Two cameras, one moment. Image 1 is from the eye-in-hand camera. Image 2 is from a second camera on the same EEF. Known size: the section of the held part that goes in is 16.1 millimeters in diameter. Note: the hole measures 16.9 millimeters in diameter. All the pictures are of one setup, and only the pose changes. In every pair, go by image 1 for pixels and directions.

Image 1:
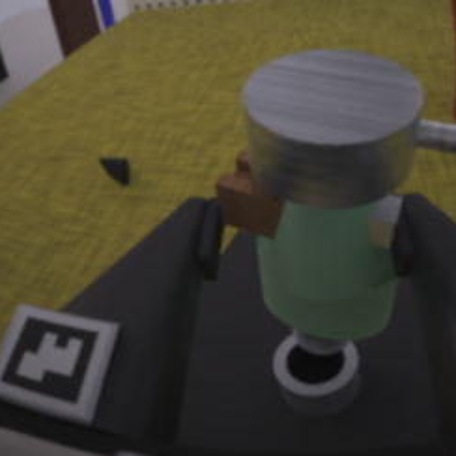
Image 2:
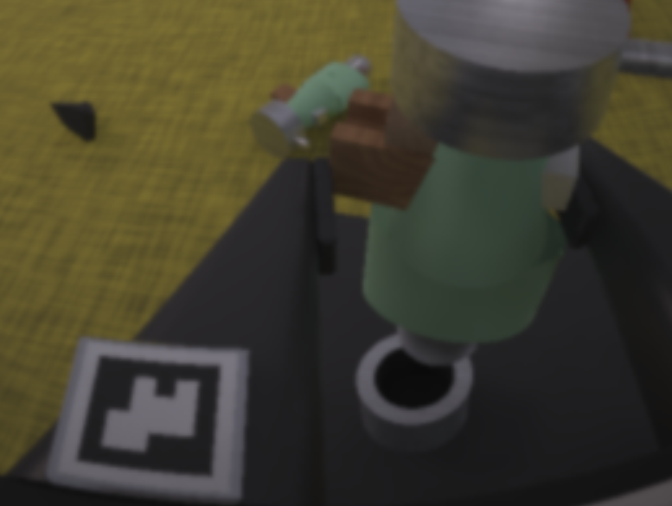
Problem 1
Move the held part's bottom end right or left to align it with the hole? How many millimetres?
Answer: left, 3.7 mm

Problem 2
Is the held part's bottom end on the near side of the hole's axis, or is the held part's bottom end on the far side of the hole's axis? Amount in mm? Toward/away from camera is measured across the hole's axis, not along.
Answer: near side, 3.3 mm
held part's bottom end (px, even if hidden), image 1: (323, 334)
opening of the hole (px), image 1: (315, 360)

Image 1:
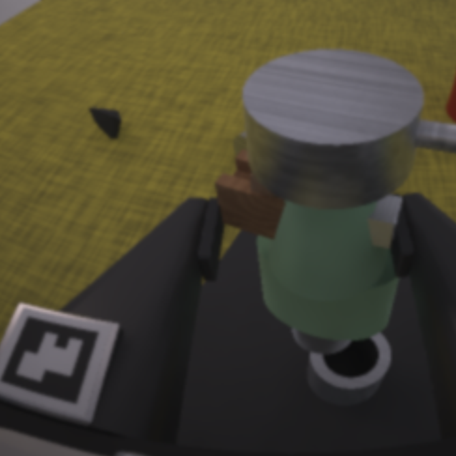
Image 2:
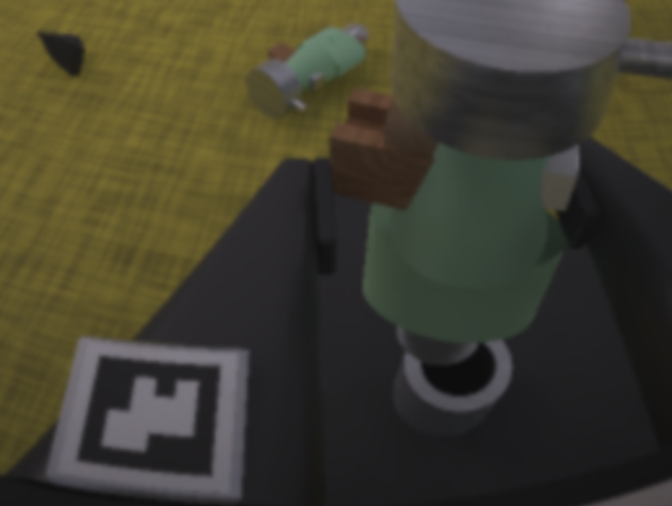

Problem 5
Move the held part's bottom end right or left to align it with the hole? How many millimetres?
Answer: right, 9.0 mm

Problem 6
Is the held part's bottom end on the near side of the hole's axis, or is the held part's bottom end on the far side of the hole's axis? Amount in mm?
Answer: near side, 7.3 mm
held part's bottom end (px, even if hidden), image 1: (323, 334)
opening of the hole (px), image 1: (350, 353)

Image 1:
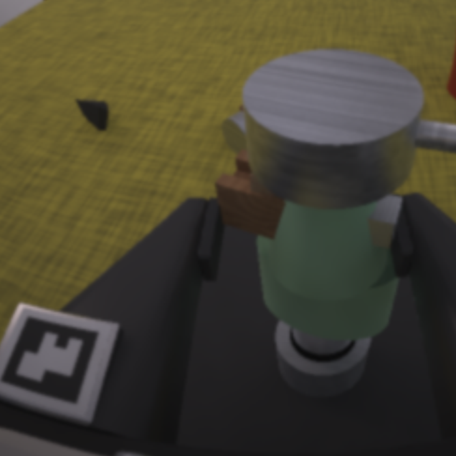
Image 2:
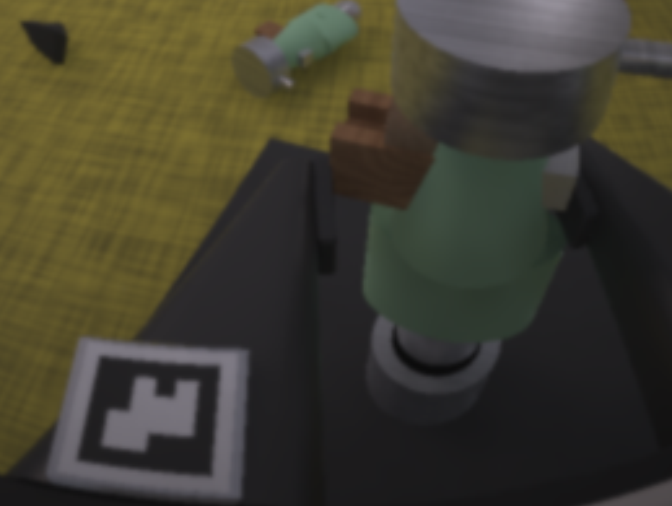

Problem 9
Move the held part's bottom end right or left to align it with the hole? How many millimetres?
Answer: 0.0 mm

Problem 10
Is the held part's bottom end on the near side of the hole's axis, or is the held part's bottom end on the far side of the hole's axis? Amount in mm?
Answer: 0.0 mm
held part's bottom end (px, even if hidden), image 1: (323, 334)
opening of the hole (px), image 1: (323, 334)

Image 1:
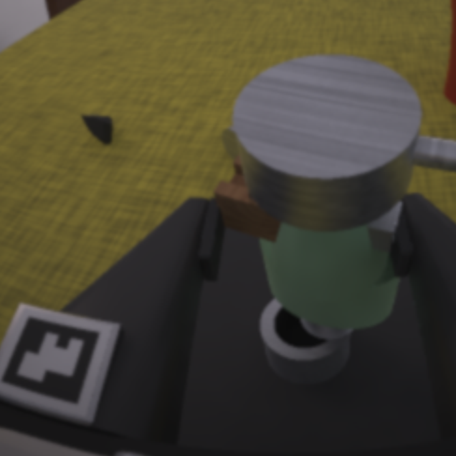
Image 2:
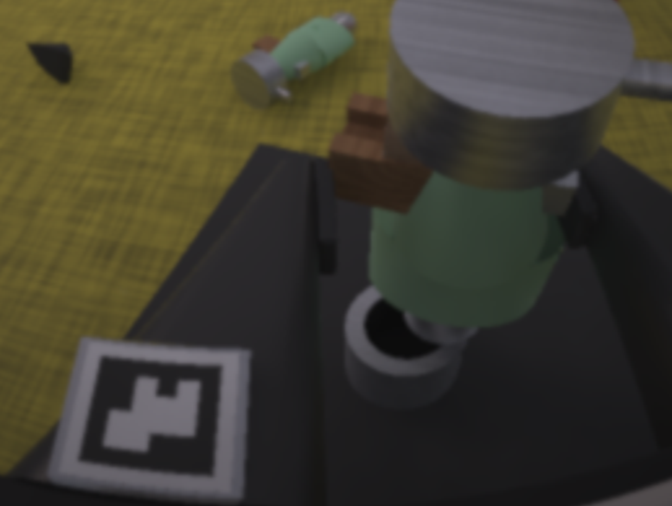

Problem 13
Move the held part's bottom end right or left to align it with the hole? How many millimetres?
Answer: left, 6.9 mm

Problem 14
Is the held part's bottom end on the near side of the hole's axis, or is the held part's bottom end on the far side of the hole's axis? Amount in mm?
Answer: near side, 0.8 mm
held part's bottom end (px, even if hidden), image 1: (330, 317)
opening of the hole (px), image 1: (305, 322)

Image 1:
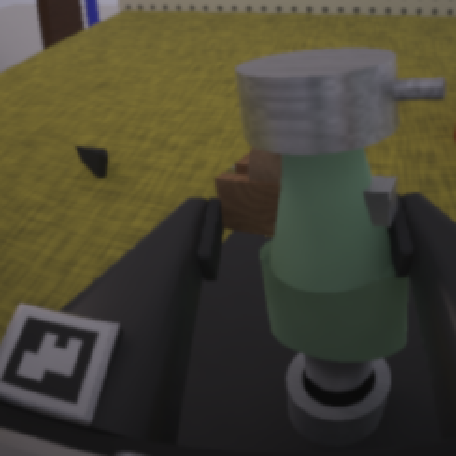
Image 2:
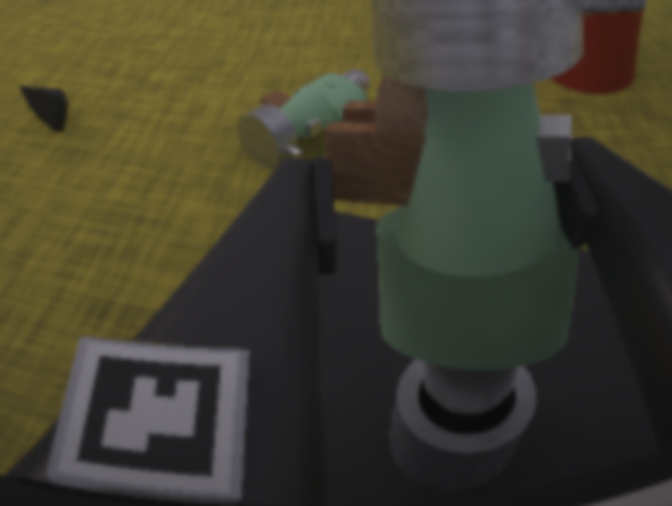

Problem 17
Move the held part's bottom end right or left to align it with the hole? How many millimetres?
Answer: left, 0.2 mm

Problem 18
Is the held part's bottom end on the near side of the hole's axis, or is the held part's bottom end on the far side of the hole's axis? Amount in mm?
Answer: far side, 0.3 mm
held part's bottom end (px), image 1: (339, 373)
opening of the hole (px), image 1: (338, 377)
